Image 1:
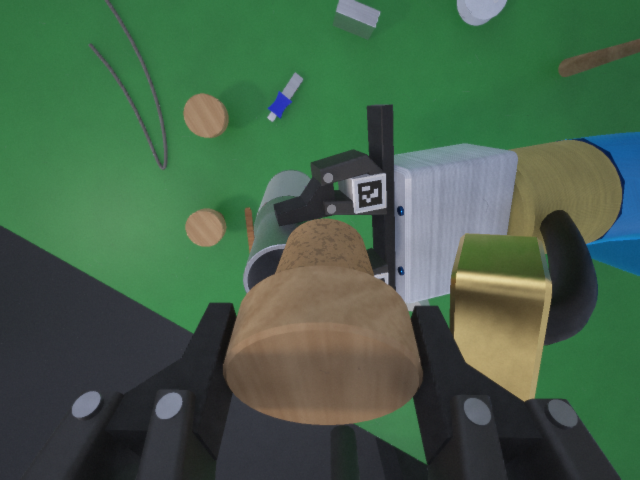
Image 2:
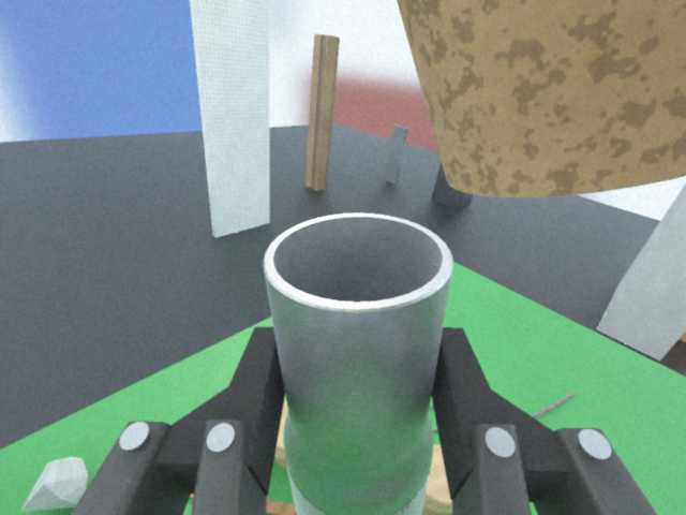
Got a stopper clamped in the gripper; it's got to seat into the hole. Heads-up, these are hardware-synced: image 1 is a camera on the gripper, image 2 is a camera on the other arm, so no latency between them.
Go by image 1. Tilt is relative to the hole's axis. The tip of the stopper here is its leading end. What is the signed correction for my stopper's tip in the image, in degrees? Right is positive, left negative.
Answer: -5°
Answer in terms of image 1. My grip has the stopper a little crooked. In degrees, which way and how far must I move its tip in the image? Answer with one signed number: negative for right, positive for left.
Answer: 5°
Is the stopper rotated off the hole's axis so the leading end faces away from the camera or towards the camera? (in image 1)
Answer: towards
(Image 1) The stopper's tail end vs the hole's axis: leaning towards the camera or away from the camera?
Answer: away
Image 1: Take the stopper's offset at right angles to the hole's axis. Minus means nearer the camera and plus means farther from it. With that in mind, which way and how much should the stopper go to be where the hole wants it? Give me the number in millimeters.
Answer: +26.0 mm
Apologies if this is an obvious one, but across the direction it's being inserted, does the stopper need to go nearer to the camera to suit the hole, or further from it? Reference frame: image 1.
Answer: further
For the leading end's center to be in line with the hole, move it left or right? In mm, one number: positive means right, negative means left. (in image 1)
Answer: -15.7
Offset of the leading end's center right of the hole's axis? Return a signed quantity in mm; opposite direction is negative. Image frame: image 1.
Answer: 15.7
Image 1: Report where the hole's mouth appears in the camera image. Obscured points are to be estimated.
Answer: [285, 282]
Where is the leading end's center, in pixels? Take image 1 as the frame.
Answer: [325, 250]
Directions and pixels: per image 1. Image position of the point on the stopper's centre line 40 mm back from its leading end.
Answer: [322, 358]
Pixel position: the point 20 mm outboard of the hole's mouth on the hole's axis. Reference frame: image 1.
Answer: [282, 309]
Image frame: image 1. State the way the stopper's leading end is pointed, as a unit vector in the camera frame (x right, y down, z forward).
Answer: [0.03, -0.63, 0.78]
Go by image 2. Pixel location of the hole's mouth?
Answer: [356, 250]
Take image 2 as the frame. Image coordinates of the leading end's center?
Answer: [572, 154]
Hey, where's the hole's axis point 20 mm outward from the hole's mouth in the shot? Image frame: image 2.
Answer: [356, 145]
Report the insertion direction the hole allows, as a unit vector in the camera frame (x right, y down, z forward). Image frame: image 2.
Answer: [0.03, 0.86, 0.51]
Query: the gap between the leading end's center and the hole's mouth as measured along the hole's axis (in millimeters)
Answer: 22.7 mm
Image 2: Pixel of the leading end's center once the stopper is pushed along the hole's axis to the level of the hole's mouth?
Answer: [522, 312]
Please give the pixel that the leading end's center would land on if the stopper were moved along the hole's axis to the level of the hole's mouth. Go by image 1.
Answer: [321, 226]
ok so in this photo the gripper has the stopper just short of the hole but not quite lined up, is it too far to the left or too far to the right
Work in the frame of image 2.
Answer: too far to the right
